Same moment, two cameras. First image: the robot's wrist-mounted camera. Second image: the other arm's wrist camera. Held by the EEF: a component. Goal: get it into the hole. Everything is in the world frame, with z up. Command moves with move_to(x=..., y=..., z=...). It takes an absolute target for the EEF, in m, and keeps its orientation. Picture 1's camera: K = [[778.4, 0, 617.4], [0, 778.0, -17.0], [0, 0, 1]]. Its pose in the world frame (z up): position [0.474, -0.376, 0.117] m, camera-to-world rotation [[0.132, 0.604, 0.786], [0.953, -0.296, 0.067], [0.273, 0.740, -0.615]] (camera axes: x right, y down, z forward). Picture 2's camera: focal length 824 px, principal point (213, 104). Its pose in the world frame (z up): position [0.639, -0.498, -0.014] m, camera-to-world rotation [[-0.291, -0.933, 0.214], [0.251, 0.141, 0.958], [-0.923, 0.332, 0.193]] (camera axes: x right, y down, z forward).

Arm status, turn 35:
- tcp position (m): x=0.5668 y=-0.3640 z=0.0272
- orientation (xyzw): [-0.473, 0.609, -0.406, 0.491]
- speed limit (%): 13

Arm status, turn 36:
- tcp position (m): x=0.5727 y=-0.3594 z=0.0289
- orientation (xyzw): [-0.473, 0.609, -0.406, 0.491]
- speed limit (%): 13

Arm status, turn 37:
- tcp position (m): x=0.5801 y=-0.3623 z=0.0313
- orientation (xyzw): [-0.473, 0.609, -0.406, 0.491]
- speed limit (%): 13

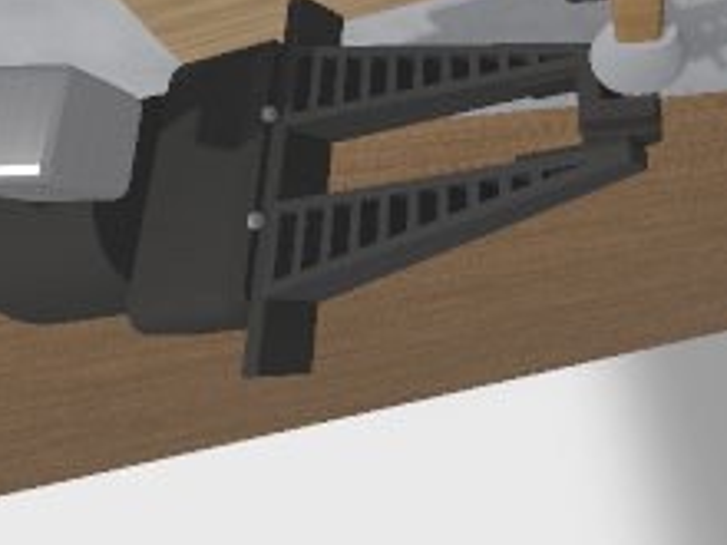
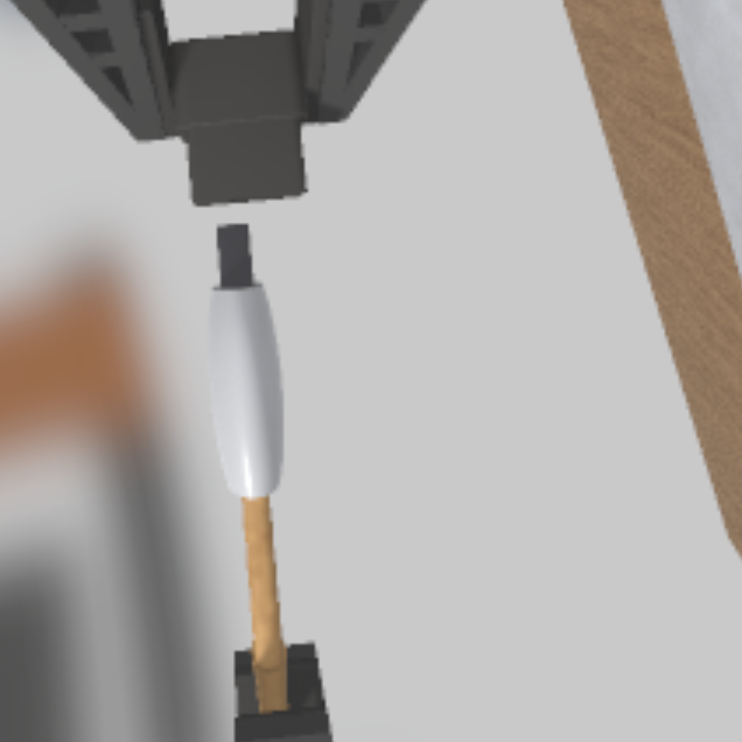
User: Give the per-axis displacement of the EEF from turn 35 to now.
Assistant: x=0.0133 y=0.0017 z=0.0041

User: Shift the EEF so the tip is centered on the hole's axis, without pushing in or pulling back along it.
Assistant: move_to(x=0.5791, y=-0.3677, z=0.0271)

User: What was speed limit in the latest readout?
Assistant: 13%
